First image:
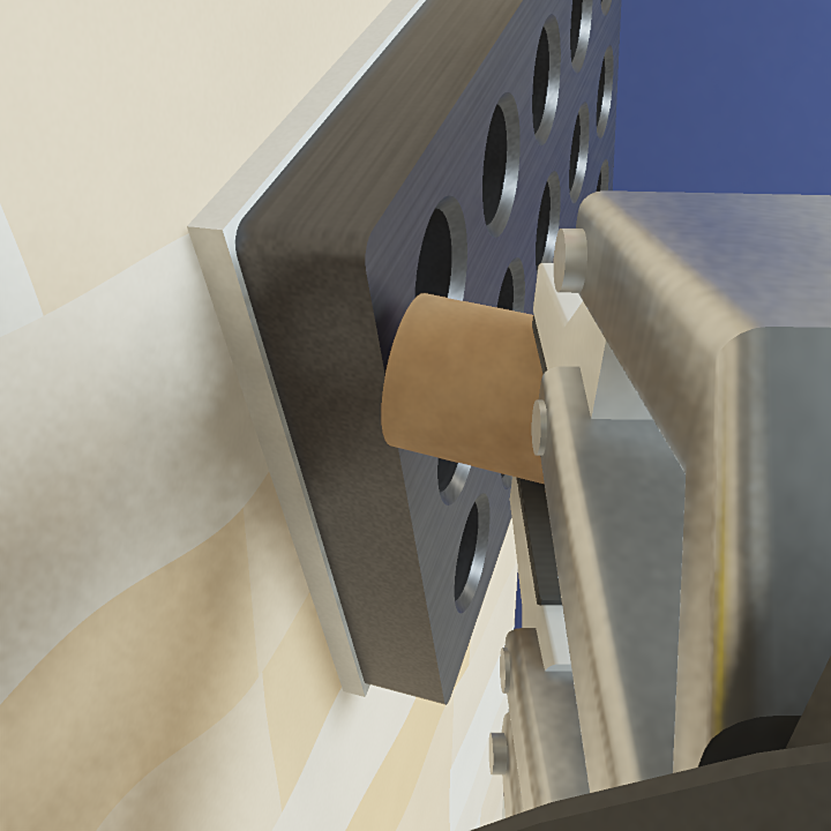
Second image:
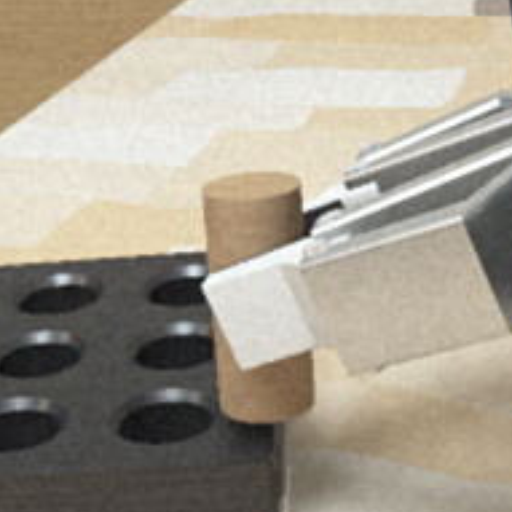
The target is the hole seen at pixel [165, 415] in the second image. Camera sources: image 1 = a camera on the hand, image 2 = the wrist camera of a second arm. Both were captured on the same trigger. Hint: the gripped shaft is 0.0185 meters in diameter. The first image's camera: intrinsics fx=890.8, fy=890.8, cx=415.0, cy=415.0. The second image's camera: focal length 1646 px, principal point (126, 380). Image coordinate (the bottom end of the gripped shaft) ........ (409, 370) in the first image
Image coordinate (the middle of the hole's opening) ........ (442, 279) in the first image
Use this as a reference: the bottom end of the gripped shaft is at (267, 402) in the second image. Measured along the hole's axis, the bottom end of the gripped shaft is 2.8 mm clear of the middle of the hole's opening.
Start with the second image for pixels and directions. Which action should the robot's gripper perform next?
Swing the gripped shaft's rear end 5 degrees to the near side, pivoting on its tip. Move the gripped shaft 20.5 mm left and 4.4 mm to the far side. Then guide it straight in.

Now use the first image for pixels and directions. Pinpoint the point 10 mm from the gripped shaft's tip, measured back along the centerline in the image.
(490, 388)

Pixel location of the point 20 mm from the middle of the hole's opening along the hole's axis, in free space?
(588, 296)

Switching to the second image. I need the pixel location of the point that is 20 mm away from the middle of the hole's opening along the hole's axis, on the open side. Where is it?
(153, 326)

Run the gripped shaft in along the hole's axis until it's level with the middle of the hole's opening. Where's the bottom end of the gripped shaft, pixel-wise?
(269, 415)

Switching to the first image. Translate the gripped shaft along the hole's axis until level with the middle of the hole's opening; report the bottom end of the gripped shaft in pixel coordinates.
(388, 367)
